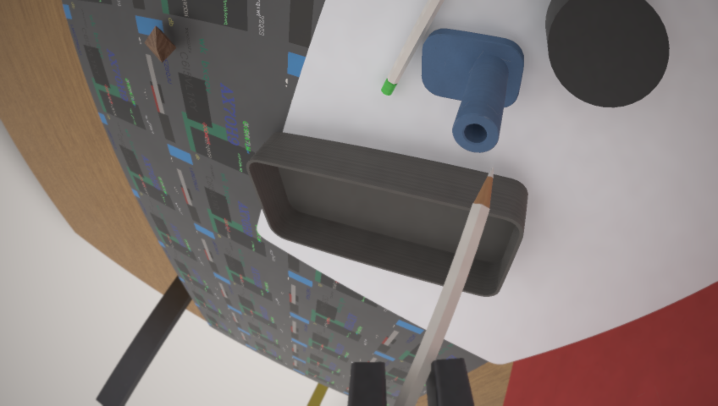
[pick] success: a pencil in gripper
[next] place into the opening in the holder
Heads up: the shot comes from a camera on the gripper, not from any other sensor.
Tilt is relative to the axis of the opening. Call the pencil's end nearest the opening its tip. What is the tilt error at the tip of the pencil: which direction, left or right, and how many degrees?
Right, 4°
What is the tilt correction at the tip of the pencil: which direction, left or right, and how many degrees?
Left, 4°
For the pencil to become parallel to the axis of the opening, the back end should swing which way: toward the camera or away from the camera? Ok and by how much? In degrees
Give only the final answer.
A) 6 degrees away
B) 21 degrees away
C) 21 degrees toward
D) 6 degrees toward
C
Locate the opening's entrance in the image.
(475, 134)
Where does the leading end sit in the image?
(492, 168)
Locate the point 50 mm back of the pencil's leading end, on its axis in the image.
(446, 305)
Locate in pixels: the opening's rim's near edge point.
(477, 124)
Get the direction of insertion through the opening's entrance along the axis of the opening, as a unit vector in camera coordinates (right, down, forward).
[0.39, -0.70, 0.60]
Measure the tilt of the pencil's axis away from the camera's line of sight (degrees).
62 degrees
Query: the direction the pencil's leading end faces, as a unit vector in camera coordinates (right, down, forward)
[0.39, -0.88, 0.26]
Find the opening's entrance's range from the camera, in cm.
14.6 cm
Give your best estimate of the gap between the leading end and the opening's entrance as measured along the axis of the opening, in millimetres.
16.5 mm
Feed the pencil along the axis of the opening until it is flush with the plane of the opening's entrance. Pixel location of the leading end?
(497, 140)
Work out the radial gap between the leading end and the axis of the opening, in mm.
9.1 mm
